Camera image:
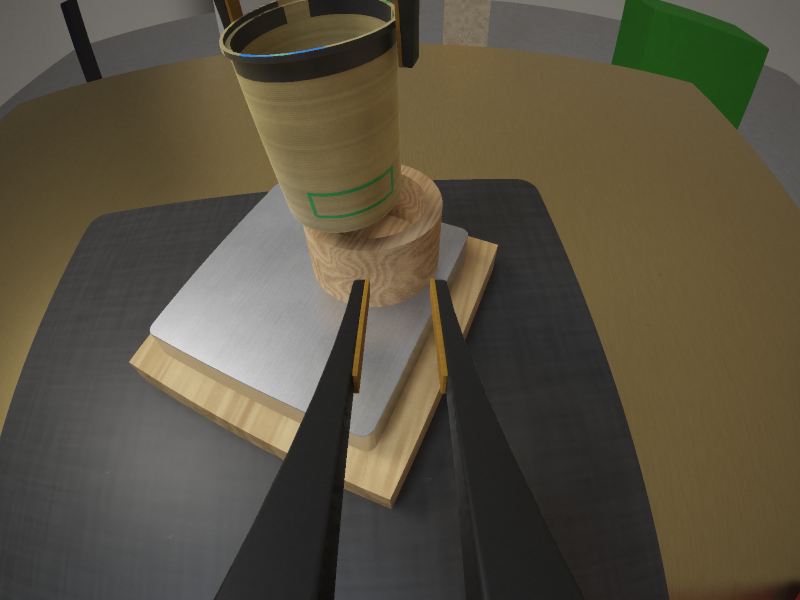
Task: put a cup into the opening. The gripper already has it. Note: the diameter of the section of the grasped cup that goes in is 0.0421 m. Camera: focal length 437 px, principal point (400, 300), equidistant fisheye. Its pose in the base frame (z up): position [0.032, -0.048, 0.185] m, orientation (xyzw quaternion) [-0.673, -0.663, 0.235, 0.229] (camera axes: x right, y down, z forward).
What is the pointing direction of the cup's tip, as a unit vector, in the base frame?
[-0.11, 0.05, -0.99]
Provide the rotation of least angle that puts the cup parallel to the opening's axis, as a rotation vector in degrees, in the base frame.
[-3, -6, 0]
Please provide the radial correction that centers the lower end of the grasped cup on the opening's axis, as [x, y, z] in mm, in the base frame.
[-14.5, 8.5, 0.0]
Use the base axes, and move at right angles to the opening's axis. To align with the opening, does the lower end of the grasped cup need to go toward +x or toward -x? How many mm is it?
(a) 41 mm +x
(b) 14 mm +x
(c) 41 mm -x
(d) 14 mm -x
d
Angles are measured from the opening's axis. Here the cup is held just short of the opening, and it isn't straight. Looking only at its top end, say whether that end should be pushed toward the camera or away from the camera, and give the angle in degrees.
Away from the camera, 5.8°
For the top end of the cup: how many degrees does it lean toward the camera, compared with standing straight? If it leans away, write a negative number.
+5.8°
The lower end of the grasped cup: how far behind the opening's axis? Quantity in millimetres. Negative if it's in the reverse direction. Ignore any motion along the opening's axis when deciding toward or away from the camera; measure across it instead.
-13
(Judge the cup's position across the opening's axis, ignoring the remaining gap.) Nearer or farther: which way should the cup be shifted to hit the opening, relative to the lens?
Farther
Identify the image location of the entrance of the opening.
(371, 200)
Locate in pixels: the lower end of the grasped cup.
(343, 189)
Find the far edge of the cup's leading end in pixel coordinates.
(341, 155)
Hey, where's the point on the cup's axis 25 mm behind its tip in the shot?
(332, 135)
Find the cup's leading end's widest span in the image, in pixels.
114 px
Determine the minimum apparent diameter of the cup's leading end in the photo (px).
76 px
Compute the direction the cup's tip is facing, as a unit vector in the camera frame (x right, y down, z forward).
[0.06, 0.53, 0.85]
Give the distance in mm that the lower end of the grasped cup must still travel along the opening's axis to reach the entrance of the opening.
17 mm
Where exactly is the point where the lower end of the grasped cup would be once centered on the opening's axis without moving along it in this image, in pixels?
(368, 166)
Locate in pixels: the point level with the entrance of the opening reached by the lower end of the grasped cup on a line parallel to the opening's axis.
(348, 224)
